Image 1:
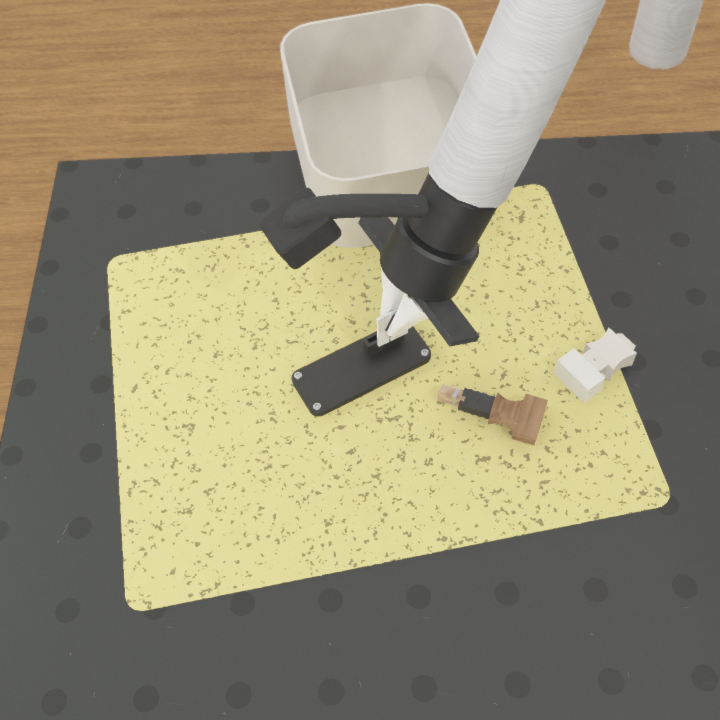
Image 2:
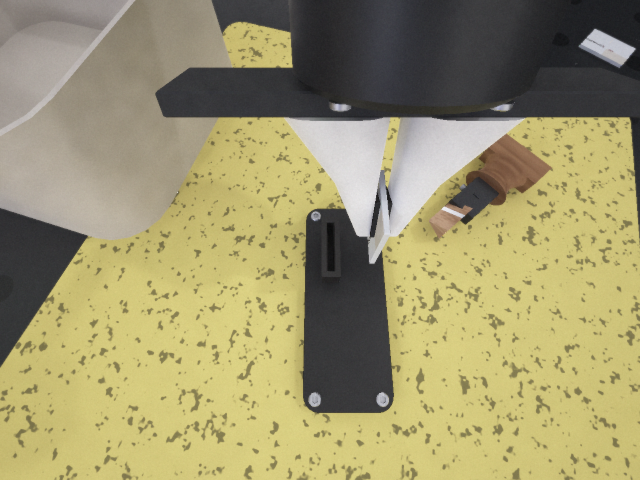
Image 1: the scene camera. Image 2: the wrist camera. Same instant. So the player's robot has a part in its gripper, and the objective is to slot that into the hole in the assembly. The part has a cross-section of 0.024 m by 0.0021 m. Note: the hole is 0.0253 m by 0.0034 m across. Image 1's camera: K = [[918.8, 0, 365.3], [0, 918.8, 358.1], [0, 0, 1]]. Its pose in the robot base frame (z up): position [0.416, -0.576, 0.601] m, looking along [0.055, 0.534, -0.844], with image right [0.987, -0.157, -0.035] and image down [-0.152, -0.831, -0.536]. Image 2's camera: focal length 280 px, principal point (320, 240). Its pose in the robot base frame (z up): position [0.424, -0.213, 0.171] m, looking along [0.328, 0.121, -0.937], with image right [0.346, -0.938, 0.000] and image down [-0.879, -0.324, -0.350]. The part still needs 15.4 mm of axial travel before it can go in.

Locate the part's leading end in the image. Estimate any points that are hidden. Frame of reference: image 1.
(392, 338)
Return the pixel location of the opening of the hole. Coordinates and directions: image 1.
(383, 333)
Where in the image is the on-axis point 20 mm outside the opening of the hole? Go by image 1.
(382, 318)
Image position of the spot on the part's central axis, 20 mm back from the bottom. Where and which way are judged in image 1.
(392, 322)
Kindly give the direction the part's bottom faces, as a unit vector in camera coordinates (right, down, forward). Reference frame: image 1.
[0.03, 0.56, 0.83]
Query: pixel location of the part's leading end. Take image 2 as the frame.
(369, 236)
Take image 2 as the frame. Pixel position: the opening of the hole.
(330, 245)
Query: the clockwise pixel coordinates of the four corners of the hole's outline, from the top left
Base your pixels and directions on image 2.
(327, 222), (333, 222), (334, 271), (327, 271)
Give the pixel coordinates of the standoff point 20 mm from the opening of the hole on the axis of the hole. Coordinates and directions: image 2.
(332, 230)
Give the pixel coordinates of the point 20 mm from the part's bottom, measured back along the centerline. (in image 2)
(377, 216)
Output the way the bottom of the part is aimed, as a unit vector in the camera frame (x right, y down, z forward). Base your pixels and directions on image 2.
[0.02, 0.37, 0.93]
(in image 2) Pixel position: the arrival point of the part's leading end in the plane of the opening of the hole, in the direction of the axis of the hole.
(364, 248)
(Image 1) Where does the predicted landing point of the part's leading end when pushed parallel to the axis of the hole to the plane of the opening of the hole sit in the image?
(393, 350)
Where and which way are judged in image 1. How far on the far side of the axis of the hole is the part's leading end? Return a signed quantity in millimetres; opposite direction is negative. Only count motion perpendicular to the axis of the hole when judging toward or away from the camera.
-15.0
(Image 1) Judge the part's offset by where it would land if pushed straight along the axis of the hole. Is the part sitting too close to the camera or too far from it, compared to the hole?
Too close
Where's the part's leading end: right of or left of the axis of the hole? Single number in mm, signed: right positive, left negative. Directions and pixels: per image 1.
6.8
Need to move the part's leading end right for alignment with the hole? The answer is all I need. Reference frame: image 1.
no
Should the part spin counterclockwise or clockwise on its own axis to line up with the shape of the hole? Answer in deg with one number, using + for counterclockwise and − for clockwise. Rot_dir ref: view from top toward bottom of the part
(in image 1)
0
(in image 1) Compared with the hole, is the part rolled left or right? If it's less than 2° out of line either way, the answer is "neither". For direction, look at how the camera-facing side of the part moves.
neither
